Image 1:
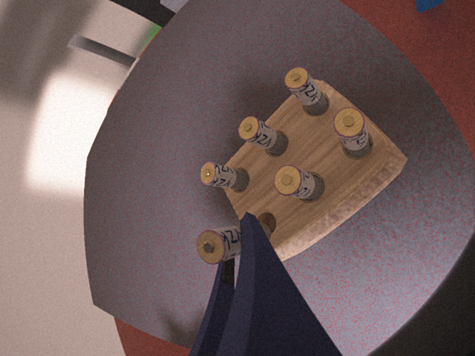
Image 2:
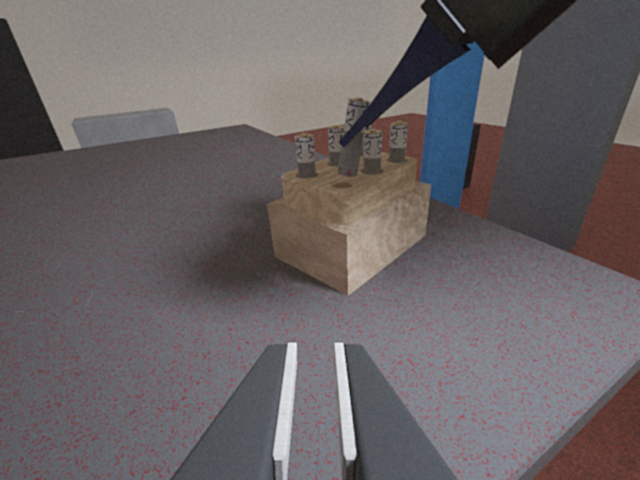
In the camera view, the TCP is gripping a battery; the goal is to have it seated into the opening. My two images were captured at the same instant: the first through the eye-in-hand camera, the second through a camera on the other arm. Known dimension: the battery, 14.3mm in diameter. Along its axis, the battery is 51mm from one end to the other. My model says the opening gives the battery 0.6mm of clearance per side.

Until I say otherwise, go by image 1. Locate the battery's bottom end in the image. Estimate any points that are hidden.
(260, 233)

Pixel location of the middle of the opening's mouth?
(264, 223)

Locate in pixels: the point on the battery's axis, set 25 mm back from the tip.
(240, 239)

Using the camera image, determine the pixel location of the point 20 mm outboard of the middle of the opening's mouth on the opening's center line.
(246, 225)

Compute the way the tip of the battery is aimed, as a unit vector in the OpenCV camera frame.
[0.49, 0.13, 0.86]

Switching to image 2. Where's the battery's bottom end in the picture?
(347, 173)

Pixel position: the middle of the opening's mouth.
(342, 183)

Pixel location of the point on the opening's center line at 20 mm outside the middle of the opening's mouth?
(341, 157)

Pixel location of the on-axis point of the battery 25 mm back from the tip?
(352, 138)

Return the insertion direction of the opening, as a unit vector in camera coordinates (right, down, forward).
[0.05, 0.87, 0.49]

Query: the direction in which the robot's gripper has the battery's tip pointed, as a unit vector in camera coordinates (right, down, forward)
[-0.12, 0.87, 0.49]

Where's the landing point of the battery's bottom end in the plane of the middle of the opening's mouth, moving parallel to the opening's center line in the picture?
(347, 186)

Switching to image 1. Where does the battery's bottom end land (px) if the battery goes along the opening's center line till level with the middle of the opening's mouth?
(268, 232)

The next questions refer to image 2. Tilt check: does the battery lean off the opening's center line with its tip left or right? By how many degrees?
10 deg left

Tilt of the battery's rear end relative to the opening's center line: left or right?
right

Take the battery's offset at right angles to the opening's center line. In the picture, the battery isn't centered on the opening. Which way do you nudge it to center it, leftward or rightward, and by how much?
Leftward, 3.8 mm

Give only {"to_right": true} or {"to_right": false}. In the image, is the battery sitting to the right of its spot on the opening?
{"to_right": true}

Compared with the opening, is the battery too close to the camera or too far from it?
Too close

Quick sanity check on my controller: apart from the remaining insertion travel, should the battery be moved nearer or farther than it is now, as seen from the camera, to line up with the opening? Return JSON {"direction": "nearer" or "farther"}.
{"direction": "farther"}
